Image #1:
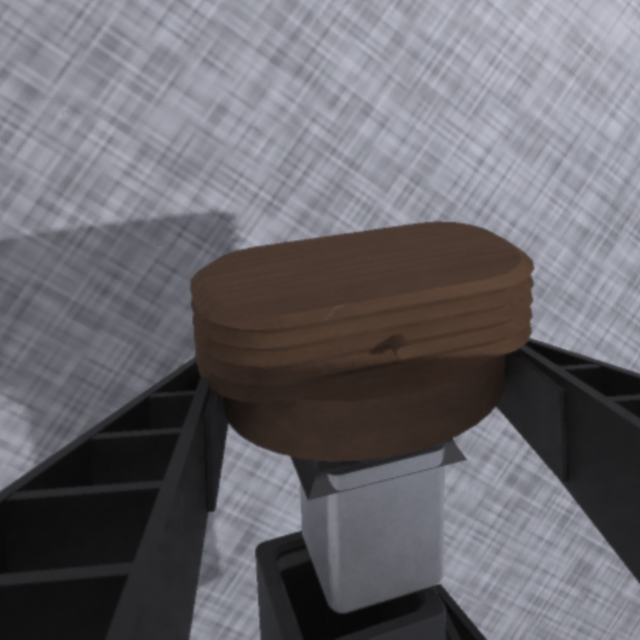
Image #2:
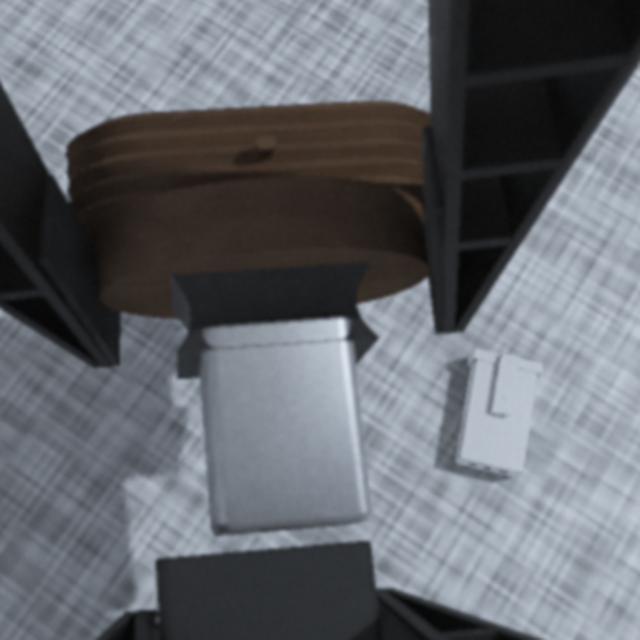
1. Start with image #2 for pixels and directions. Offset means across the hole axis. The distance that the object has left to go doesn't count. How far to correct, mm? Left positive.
4.8 mm
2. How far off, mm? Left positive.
-4.8 mm
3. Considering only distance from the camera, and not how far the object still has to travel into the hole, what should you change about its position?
Move it closer to the camera
